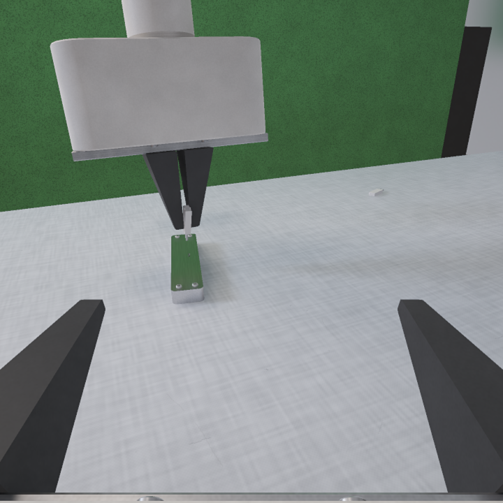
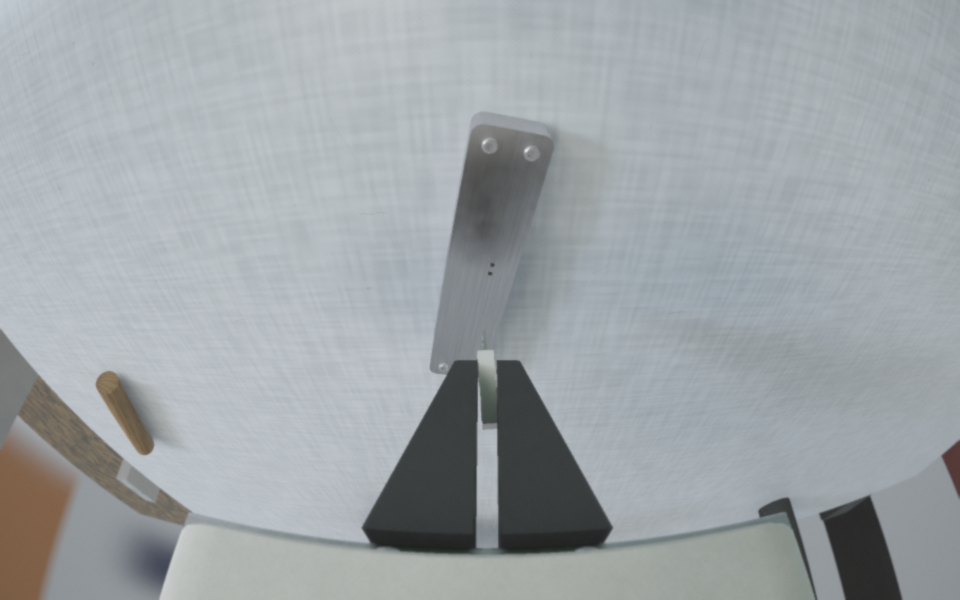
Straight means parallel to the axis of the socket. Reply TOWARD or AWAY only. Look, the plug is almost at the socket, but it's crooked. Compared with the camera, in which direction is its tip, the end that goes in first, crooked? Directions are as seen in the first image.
AWAY
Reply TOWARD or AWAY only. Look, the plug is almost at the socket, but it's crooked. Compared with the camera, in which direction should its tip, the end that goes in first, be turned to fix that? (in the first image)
TOWARD
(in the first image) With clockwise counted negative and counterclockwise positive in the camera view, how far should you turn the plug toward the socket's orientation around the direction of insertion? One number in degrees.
-11.0°
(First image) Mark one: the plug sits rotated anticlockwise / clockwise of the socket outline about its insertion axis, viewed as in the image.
anticlockwise
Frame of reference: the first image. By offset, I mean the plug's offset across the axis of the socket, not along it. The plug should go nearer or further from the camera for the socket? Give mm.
Further, 9.6 mm.
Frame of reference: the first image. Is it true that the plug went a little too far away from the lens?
No
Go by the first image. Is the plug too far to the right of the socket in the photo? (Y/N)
N
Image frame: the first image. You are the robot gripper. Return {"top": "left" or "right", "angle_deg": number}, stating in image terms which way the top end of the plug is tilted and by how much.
{"top": "right", "angle_deg": 5.8}
